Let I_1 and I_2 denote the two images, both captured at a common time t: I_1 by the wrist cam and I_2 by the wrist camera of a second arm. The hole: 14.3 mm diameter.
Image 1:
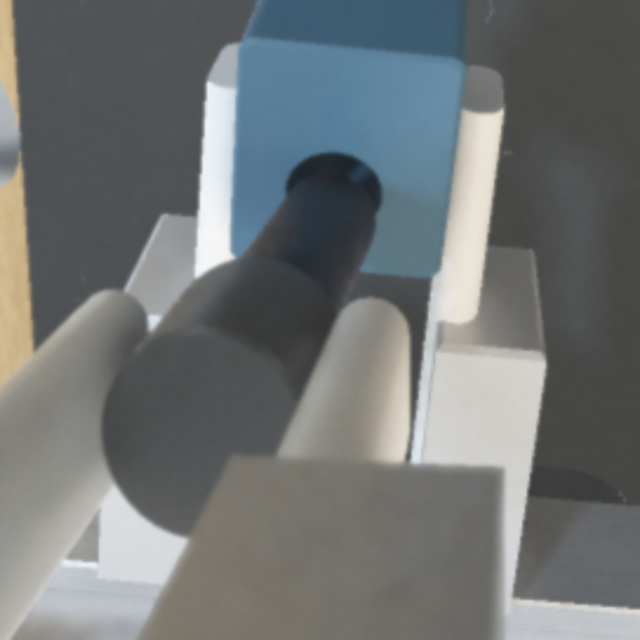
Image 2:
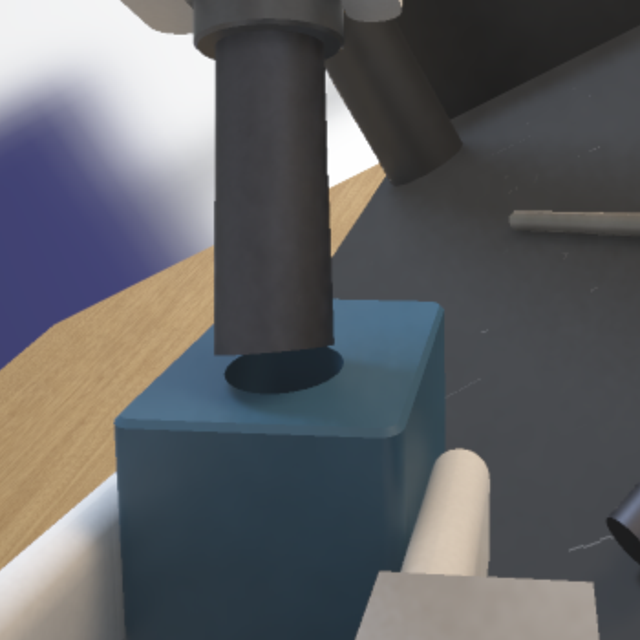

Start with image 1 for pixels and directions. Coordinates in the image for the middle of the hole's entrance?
(334, 193)
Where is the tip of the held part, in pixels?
(328, 222)
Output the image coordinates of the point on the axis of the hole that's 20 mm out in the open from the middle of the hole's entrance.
(313, 296)
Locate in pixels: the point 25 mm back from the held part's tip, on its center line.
(285, 295)
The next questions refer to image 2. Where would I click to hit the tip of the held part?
(275, 349)
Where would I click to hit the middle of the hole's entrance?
(285, 366)
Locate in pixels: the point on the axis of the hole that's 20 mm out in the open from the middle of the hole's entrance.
(279, 206)
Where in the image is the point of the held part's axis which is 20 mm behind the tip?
(272, 183)
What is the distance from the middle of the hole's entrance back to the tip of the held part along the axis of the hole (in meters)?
0.0032
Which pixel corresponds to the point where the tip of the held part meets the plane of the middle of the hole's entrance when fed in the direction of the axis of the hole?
(276, 375)
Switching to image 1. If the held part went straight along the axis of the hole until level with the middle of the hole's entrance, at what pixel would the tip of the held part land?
(331, 207)
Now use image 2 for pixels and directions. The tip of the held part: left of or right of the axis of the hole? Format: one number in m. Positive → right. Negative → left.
-0.0011
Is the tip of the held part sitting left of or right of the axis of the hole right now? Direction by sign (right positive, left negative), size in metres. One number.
-0.0011
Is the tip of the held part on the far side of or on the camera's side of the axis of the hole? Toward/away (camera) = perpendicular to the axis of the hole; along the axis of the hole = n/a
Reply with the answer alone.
camera's side
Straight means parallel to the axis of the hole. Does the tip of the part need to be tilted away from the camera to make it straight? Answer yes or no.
yes
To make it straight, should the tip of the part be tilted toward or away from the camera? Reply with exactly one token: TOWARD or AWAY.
AWAY
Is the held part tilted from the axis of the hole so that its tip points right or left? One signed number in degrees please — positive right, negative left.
-1
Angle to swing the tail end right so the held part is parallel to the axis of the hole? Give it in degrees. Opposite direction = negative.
-1
